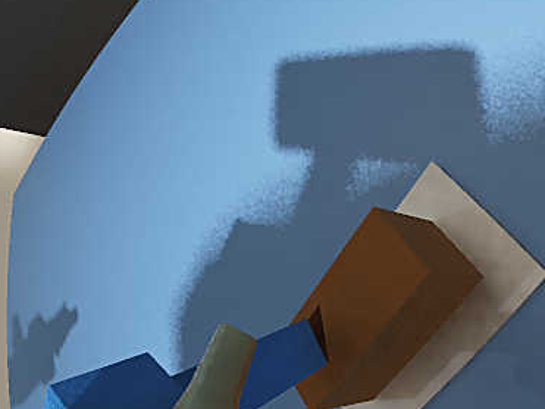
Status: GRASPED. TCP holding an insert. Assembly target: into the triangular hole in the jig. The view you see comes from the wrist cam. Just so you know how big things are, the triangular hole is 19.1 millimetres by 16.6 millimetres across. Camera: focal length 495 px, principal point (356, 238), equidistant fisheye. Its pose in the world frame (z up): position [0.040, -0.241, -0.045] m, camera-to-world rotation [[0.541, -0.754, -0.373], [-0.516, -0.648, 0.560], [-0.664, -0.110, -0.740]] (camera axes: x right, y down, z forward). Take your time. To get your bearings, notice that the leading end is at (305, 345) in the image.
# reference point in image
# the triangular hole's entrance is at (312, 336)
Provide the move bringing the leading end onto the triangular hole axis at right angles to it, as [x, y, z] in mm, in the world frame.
[-1.4, 4.8, 0.0]

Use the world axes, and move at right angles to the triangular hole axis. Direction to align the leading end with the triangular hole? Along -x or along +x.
-x

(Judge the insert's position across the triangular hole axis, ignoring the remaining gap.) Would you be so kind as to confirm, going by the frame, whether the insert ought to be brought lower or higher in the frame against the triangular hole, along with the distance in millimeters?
Higher, 3 mm

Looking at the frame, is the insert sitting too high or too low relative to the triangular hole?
Too low

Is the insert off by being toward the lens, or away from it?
Toward the lens, 4 mm.

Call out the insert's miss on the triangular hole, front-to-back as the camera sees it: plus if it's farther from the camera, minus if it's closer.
-4 mm

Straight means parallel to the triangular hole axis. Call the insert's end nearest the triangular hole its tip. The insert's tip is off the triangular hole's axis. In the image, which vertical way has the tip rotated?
Up

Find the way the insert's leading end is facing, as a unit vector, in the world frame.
[-0.07, 0.36, -0.93]

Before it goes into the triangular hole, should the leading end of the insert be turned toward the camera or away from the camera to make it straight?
toward

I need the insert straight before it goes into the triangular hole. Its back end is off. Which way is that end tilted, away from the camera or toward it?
Toward the camera.

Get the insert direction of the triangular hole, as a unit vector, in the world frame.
[0.00, 0.00, -1.00]

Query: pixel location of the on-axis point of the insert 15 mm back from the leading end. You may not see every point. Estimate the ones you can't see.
(280, 359)

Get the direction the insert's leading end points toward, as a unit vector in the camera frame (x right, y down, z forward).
[0.40, -0.08, 0.91]

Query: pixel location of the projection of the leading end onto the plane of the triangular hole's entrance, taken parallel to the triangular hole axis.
(321, 344)
